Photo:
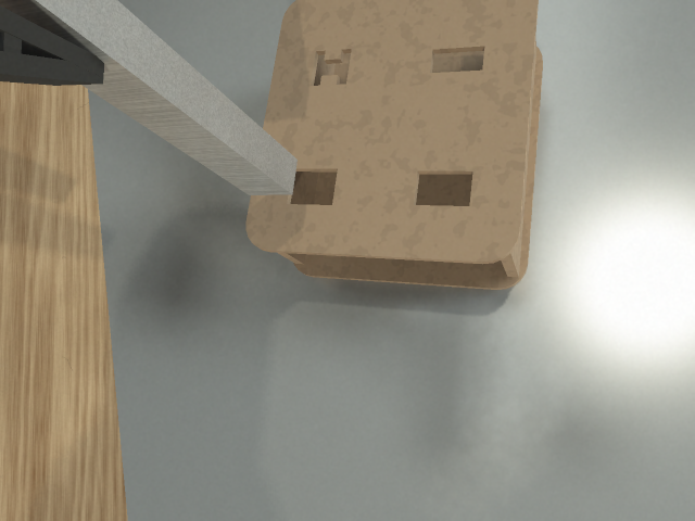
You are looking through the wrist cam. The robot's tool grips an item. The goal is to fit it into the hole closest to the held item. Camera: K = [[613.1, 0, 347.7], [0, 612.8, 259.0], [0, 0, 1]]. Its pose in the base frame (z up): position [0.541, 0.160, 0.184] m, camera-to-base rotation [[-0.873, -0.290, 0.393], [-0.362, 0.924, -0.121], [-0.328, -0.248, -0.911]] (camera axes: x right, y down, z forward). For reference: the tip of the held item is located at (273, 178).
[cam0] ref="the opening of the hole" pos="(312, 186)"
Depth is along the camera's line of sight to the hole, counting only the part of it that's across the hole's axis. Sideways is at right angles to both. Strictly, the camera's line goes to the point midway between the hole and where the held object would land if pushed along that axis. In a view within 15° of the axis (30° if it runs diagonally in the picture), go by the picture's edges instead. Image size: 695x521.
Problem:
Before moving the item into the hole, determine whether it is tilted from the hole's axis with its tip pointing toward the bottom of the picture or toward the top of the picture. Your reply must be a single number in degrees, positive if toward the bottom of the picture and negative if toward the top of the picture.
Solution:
-2
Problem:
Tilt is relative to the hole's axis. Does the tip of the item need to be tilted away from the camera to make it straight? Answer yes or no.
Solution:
yes
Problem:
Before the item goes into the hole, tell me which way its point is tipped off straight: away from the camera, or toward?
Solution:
Toward
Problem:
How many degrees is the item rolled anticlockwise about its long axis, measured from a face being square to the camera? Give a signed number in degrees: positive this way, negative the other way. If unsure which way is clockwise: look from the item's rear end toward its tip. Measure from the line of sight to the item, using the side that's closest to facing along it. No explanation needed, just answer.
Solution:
+34
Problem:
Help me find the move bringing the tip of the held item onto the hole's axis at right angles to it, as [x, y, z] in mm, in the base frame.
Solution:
[-2.6, -4.2, 0.0]
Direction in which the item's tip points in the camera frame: [0.36, 0.24, 0.90]
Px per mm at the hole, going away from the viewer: 3.3
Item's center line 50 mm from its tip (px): (134, 71)
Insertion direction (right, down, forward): [0.33, 0.25, 0.91]
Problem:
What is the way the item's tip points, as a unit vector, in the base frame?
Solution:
[-0.04, -0.02, -1.00]
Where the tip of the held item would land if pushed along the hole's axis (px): (297, 198)
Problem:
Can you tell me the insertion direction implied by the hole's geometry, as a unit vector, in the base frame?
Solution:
[0.00, 0.00, -1.00]
